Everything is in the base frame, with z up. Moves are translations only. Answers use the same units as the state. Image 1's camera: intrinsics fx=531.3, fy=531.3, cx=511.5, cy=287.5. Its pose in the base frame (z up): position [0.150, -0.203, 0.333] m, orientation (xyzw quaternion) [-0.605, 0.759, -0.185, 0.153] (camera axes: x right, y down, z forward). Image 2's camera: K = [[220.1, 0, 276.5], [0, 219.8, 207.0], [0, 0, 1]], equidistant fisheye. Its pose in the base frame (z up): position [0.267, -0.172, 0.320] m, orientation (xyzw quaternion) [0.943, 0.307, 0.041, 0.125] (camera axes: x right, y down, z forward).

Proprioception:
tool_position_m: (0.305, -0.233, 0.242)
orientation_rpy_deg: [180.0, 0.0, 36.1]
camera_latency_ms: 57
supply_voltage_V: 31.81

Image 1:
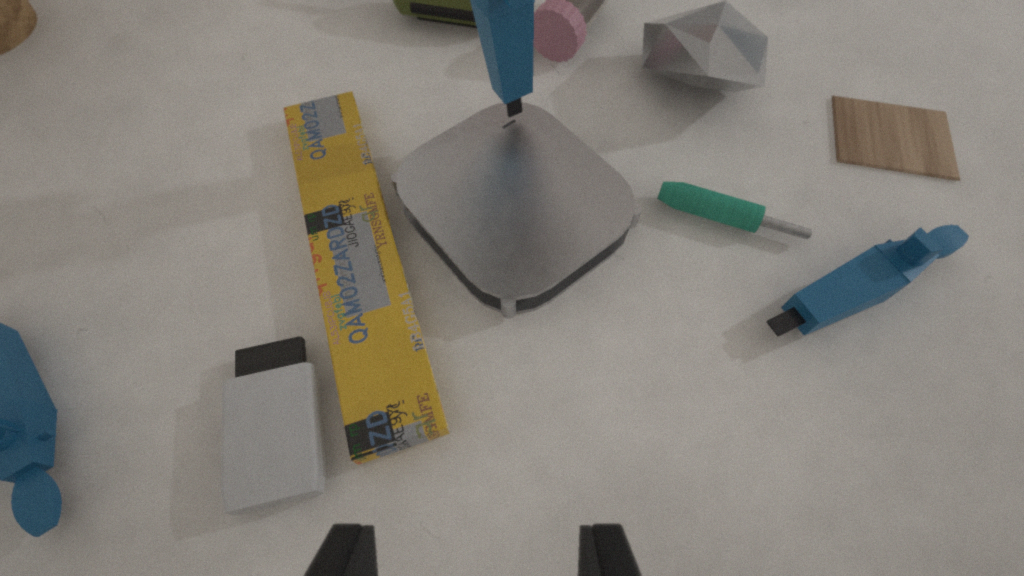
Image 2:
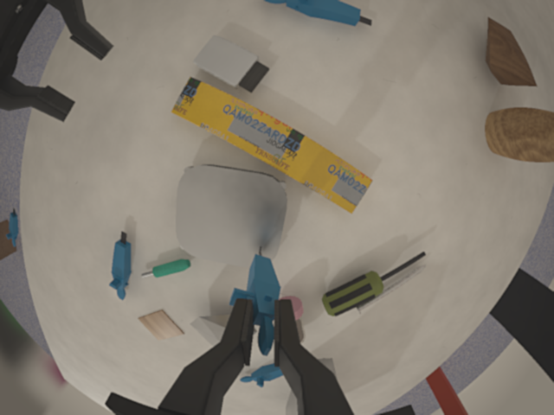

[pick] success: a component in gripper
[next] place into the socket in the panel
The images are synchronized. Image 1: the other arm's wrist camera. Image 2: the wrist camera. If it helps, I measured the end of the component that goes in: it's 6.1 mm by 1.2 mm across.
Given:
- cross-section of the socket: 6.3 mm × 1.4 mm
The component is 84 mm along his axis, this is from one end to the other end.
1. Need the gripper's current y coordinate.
-0.233
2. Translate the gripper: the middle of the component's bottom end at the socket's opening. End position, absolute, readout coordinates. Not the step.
(0.304, -0.230, 0.239)
